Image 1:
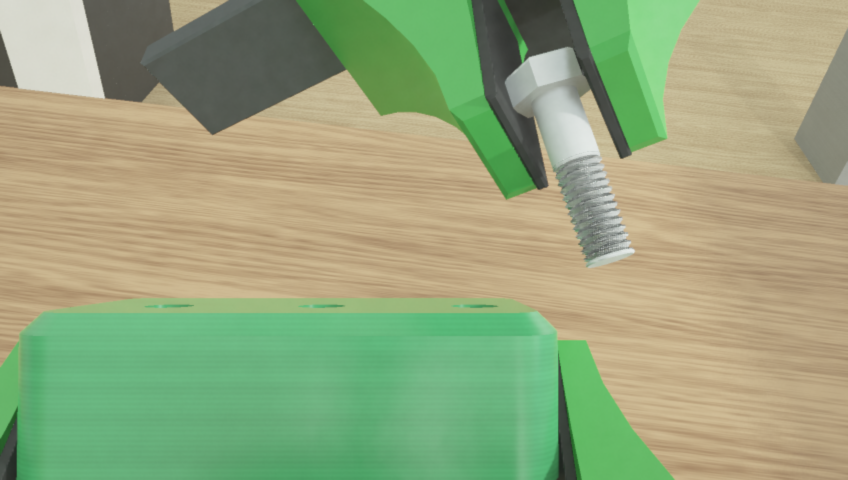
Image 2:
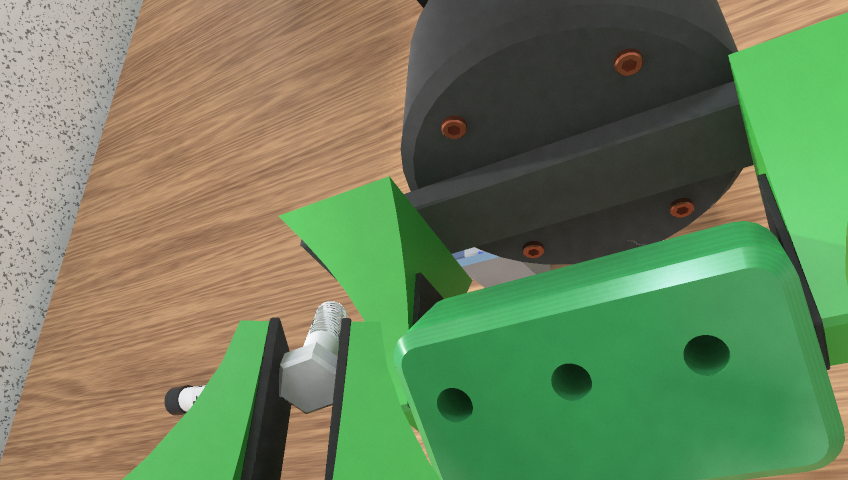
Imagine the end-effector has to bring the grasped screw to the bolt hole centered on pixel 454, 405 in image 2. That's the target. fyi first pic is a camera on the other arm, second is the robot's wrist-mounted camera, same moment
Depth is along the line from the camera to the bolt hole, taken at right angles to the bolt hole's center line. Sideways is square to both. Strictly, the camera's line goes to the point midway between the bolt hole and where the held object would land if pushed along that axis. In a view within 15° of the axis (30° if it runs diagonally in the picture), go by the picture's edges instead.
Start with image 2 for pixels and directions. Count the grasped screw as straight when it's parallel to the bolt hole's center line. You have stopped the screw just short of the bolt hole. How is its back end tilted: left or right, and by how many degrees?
Right, 17°

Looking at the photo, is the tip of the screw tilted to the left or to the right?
To the left.
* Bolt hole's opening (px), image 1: (474, 306)
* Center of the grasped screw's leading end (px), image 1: (610, 260)
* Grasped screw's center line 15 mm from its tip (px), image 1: (561, 120)
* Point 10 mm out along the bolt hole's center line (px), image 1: (474, 227)
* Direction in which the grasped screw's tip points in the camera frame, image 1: [0.27, 0.94, -0.21]
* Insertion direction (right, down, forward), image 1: [0.00, 1.00, -0.03]
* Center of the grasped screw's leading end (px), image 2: (331, 315)
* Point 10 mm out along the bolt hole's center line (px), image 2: (434, 436)
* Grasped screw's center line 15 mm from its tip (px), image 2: (316, 362)
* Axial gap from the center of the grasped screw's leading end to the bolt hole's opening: 5.9 mm
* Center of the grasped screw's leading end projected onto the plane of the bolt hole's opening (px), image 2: (348, 303)
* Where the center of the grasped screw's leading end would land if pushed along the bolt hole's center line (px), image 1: (610, 321)

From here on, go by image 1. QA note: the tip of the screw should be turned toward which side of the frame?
Left

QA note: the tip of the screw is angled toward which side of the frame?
Right

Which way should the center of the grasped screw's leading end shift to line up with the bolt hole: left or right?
Left
